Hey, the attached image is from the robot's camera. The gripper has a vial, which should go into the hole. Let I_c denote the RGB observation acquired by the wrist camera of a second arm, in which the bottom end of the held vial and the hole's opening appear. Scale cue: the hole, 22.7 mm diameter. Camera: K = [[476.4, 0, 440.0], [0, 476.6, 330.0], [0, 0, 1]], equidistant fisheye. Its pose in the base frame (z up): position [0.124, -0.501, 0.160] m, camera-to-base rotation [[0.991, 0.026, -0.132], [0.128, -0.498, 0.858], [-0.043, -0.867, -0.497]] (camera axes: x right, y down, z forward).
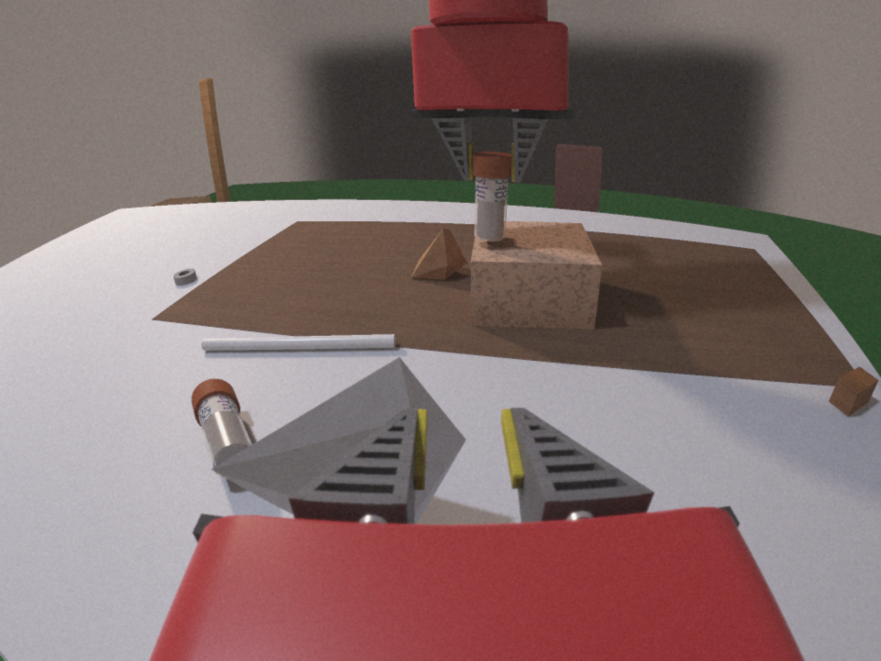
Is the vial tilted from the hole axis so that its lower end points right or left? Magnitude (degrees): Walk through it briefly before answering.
Lower end at (490, 237)
50 mm back along its center line: (492, 166)
If it were straight, that would be at (489, 166)
The difference has a component of 2.7 px right
At about 1.52 px/mm, that's 2.7 / 1.52 = 1.8 mm
Its upper end leans asin(1.8 / 50) = 2° that way, so its lower end points left
Answer: 2 degrees left
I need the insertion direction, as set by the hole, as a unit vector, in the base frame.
[0.00, 0.00, -1.00]
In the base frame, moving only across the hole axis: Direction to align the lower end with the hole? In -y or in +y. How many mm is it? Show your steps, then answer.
Move right ≈ 8.8 mm, along [1.00, 0.02, 0.00]
Move away from the camera ≈ 6.5 mm, along [-0.02, 1.00, 0.00]
y: 8.8 × 0.02 + 6.5 × 1.0 = 6.7 mm
Answer: 6.7 mm +y
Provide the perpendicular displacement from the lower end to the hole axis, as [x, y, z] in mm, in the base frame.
[8.6, 6.7, 0.0]
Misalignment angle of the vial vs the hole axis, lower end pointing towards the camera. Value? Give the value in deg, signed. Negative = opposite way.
-1
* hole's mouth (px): (502, 242)
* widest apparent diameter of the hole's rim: 32 px
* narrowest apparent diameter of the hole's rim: 10 px
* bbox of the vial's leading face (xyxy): [476, 232, 503, 242]
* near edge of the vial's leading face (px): (489, 241)
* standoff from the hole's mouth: 5.9 mm
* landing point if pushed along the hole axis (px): (490, 245)
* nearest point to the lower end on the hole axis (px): (502, 234)
